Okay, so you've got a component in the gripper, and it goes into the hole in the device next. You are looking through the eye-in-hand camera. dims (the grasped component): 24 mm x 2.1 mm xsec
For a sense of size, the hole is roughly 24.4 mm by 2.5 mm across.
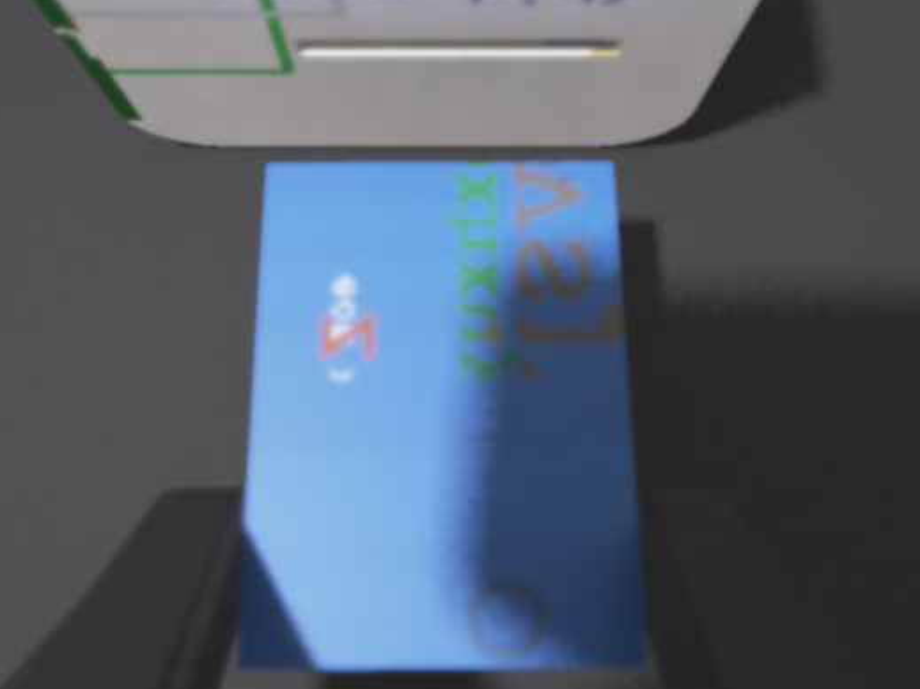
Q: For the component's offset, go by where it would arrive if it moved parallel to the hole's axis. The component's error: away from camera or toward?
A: Toward the camera.
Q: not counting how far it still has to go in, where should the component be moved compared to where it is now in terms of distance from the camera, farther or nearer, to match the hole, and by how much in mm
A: farther, 1.1 mm
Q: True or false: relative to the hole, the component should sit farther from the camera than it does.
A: True
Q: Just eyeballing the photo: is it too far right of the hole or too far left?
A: It's too far left.
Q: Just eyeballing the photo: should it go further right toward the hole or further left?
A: It should go further right.
